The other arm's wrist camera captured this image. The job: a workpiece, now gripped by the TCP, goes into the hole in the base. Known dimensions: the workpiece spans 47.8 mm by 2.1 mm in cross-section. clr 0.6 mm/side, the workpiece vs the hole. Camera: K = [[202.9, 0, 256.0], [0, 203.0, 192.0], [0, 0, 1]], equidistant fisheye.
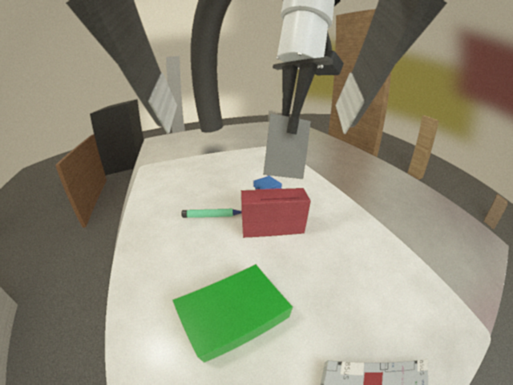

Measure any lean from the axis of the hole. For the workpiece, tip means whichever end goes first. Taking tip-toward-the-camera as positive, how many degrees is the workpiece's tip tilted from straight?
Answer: 21.7 degrees

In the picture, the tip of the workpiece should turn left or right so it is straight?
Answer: right

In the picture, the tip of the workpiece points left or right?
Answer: left

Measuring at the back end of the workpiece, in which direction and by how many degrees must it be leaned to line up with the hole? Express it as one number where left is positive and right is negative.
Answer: +3.1°
